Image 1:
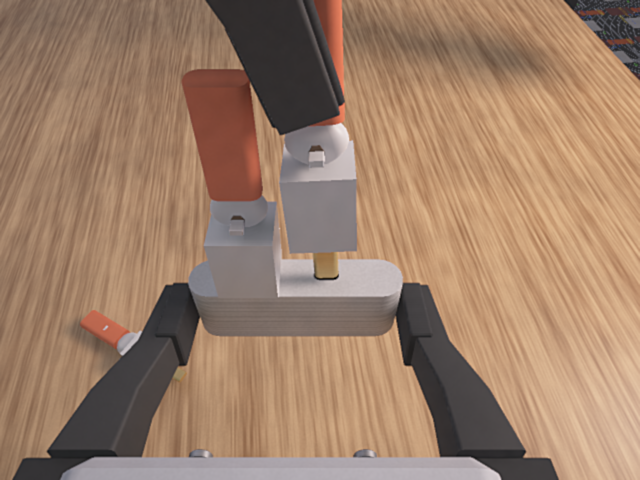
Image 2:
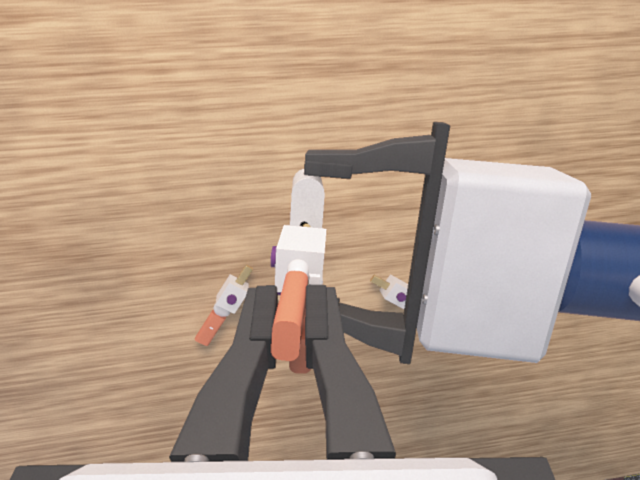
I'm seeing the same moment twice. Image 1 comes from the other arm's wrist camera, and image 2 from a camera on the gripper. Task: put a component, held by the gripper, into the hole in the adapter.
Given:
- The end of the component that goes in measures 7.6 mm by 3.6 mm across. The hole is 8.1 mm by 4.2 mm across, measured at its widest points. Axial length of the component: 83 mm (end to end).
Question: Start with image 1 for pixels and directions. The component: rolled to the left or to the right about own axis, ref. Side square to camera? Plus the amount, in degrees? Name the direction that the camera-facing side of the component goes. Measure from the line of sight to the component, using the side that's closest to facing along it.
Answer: Left, 3 deg

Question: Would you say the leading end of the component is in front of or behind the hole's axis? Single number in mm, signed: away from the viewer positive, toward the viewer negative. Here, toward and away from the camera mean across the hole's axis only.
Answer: -1.2

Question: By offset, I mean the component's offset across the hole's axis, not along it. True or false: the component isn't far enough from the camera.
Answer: True

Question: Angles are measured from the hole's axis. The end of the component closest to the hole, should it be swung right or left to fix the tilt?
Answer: It should be swung left.

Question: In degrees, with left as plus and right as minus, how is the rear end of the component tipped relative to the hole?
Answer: +4°

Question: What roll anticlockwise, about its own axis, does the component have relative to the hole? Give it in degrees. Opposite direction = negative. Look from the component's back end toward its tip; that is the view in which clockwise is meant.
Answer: 0

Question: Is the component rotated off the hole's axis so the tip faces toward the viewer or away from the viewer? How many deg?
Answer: Toward, 5 deg

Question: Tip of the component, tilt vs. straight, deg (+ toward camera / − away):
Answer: 5°

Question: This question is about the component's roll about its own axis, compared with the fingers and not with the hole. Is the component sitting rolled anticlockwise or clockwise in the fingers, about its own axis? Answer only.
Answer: Clockwise
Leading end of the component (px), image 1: (326, 273)
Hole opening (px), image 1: (326, 275)
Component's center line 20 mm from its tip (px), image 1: (322, 224)
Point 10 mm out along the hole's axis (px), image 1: (326, 254)
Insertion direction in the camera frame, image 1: [0.00, 0.68, 0.73]
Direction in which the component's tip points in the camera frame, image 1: [0.06, 0.74, 0.67]
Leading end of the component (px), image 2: (306, 231)
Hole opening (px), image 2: (303, 229)
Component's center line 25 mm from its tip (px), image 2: (302, 254)
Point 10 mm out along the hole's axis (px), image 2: (304, 236)
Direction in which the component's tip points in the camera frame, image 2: [0.04, -0.40, 0.92]
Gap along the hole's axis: 2.4 mm
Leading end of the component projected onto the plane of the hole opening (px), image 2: (306, 229)
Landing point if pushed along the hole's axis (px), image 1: (326, 278)
